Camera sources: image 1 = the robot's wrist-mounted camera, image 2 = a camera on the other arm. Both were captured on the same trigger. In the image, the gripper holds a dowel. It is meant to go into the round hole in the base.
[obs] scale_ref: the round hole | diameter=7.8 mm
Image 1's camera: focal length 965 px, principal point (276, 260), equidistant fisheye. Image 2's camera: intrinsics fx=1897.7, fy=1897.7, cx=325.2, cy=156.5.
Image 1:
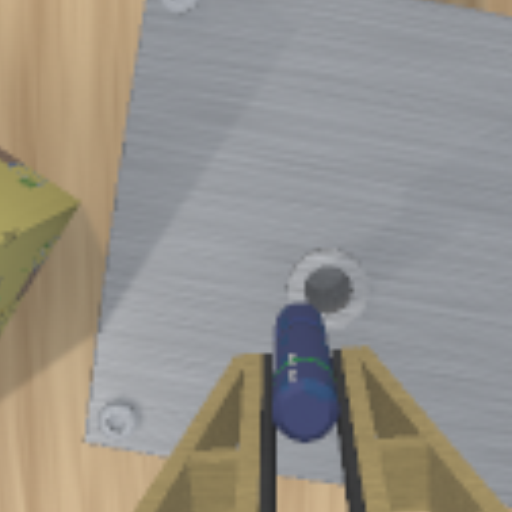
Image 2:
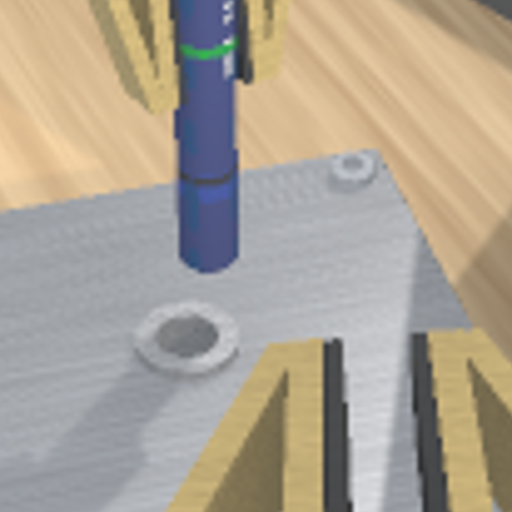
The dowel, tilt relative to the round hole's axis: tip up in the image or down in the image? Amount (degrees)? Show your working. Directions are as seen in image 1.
Tip at (299, 324)
30 mm back along its center line: (303, 380)
If it were straight, that would be at (303, 380)
The difference has a component of 0.0 px down in the image
At about 7.92 px/mm, that's 0.0 / 7.92 = 0.0 mm
Its rear end leans asin(0.0 / 30) = 0° that way
Final answer: 0°
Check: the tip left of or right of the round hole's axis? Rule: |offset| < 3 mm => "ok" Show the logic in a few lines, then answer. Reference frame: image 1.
Tip at (299, 324), round hole at (328, 290)
Gap along the axis ≈ 8.0 mm
Pushed straight in, it lands at (298, 313)
Its miss has a component of 29.2 px left
Scale that way ≈ 6.29 px/mm
Offset = 29.2 / 6.29 = 4.6 mm
Final answer: left
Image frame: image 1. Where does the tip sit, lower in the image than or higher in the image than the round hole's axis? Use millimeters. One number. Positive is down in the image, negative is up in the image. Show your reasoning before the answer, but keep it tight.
Tip at (299, 324), round hole at (328, 290)
Gap along the axis ≈ 8.0 mm
Pushed straight in, it lands at (298, 313)
Its miss has a component of 23.0 px down in the image
Scale that way ≈ 6.16 px/mm
Offset = 23.0 / 6.16 = 3.7 mm
Final answer: 3.7
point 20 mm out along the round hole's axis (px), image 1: (334, 317)
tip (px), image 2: (208, 259)
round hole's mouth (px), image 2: (187, 335)
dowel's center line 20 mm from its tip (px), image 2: (206, 130)
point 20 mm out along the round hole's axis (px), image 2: (183, 211)
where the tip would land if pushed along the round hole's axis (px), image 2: (209, 307)
